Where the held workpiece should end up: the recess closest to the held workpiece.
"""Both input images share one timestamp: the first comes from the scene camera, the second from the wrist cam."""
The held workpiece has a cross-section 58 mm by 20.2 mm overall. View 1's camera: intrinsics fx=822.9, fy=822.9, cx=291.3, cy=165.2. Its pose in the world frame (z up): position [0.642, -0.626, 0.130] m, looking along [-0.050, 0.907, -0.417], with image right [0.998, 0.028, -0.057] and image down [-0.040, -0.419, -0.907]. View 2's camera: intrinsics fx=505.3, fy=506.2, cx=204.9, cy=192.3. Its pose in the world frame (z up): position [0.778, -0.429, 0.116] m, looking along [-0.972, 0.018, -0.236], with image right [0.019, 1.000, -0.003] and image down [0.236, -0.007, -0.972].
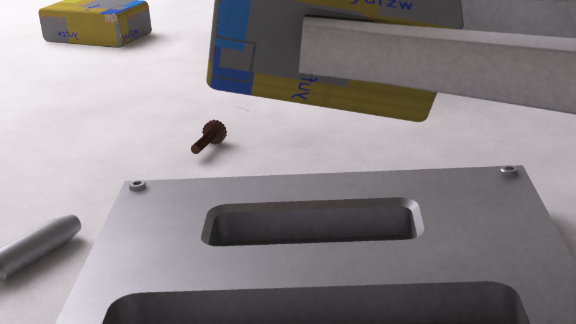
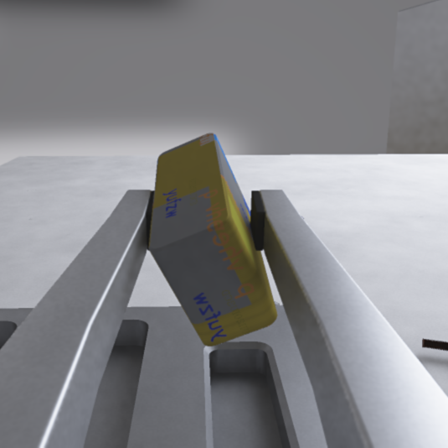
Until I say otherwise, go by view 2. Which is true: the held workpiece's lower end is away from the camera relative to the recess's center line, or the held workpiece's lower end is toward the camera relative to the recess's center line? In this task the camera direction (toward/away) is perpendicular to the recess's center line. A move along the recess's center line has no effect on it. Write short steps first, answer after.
View 2: lower end at (230, 268), recess at (244, 393)
View 1: lower end at (318, 81), recess at (312, 220)
Let g be the gap along the axis, d the offset away from view 2's camera, and s the offset to the right in view 2
s ≈ -4.9 mm
In view 2 it looks 33.8 mm out along the axis: 0.82 g + 0.58 d + 0.01 s = 33.8
In view 1 it looks 3.8 mm across the axis (right is positive): -0.99 d + 0.12 s = 3.8
Solving: g = 44.4 mm, d = -4.4 mm
So: toward

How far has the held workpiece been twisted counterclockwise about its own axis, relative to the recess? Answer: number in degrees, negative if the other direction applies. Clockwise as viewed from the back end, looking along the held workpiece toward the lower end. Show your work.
Across its lower end, its midline runs from (201, 280) to (260, 257)
Matched to the recess, that would run from (201, 280) to (260, 256)
So it's rolled about 1° clockwise
So: -1

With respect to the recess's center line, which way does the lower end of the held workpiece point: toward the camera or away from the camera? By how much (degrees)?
away, 16°

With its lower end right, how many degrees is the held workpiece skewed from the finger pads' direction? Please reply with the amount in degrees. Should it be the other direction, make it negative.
+23

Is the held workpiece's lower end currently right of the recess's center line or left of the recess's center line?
left

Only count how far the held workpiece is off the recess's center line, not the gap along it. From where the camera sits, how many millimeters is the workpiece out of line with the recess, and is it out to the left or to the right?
4.9 mm, to the left
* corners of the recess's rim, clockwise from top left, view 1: (214, 207), (410, 199), (418, 235), (206, 243)
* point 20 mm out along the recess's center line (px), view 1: (308, 158)
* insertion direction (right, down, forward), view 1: [0.06, 0.91, 0.42]
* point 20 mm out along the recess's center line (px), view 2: (245, 337)
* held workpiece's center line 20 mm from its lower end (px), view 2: (203, 214)
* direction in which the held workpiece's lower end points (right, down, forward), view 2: [0.40, 0.81, 0.43]
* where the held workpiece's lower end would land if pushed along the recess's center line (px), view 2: (229, 401)
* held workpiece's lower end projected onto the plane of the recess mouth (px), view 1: (325, 229)

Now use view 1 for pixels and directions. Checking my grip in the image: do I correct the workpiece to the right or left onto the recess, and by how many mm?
Left, 3.8 mm

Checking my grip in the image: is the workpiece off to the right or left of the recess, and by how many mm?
Right, 3.8 mm
